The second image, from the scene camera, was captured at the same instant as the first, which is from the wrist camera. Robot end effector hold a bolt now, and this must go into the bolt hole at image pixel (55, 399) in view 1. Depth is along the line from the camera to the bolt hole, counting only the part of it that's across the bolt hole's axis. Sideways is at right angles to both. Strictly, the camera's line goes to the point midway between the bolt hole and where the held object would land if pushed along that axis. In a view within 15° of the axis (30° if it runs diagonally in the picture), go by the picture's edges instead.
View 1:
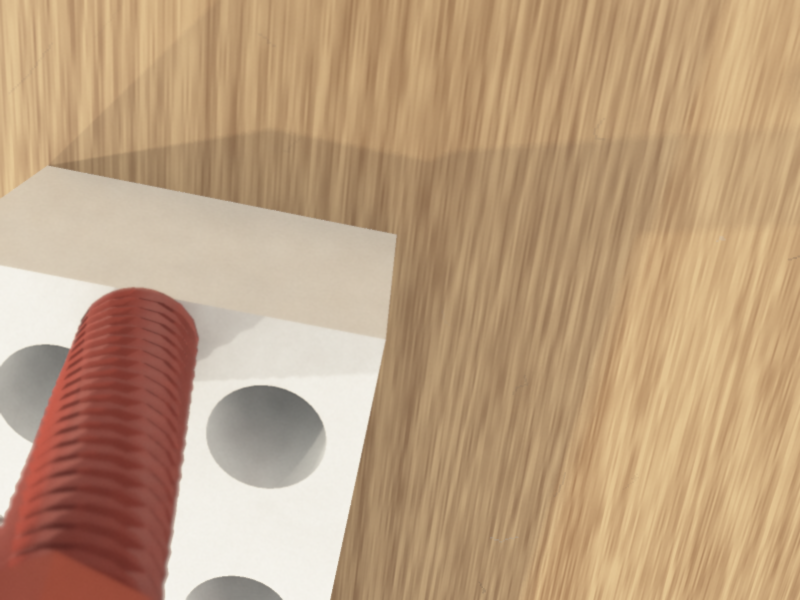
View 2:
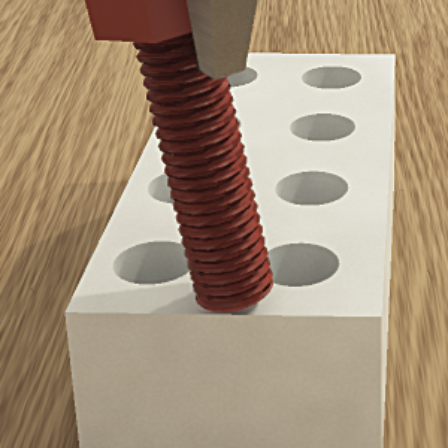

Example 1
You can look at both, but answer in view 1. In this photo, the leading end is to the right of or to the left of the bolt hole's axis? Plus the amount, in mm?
5.5 mm right
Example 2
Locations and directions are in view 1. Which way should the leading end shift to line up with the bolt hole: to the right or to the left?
Left
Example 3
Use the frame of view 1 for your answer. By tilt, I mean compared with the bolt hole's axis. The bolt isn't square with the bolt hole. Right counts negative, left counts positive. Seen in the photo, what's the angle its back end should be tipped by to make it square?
9°
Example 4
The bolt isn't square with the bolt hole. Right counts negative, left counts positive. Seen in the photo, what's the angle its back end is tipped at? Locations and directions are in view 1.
-9°
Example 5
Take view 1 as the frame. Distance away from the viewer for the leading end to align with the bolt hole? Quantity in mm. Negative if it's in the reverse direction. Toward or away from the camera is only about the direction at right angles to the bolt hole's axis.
20.6
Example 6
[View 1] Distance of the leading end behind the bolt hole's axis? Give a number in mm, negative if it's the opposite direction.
-20.6
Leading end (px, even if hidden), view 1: (139, 337)
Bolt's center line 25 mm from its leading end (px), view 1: (118, 420)
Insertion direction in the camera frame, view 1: [0.03, -0.40, 0.92]
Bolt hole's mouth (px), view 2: (298, 264)
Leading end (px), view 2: (235, 291)
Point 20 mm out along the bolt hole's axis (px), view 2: (296, 196)
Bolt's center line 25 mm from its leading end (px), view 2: (214, 202)
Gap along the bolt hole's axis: 1.7 mm
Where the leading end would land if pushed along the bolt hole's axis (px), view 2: (235, 297)
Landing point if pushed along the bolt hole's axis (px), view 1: (142, 333)
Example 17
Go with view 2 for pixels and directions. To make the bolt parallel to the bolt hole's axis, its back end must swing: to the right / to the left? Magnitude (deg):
9 degrees right
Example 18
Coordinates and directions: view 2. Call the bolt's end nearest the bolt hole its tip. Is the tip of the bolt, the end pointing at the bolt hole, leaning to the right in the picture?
Yes
